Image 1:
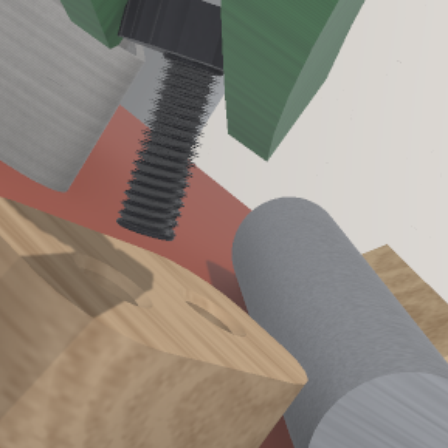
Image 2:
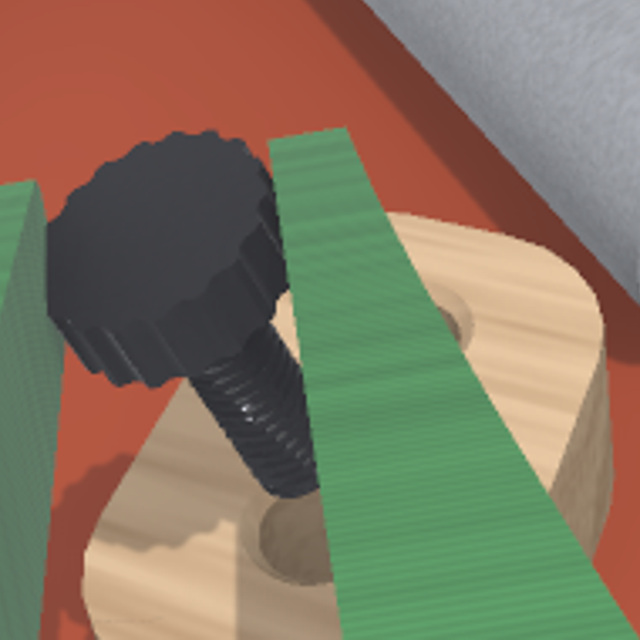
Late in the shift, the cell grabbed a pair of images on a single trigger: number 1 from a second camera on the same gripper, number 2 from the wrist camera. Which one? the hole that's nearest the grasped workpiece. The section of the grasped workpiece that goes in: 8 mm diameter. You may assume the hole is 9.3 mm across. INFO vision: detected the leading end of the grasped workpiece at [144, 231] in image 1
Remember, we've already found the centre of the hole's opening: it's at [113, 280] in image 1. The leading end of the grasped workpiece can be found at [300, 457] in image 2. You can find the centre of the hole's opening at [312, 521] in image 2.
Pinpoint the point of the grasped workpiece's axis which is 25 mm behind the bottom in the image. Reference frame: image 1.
[202, 31]
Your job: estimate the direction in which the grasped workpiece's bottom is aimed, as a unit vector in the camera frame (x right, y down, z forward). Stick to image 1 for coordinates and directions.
[-0.31, 0.91, 0.29]
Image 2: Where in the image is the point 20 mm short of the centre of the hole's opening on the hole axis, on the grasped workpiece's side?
[278, 346]
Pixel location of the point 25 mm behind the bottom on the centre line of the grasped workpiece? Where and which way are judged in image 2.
[163, 249]
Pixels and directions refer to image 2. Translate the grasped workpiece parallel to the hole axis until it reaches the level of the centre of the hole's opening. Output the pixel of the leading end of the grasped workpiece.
[312, 522]
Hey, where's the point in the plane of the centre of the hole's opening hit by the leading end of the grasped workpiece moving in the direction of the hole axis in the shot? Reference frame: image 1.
[113, 280]
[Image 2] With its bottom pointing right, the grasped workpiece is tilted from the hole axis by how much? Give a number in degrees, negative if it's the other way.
+16
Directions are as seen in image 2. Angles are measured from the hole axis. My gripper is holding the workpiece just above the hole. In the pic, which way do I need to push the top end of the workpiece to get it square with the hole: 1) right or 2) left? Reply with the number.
1
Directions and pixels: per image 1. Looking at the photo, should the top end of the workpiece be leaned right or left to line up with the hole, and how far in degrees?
Right, 16°
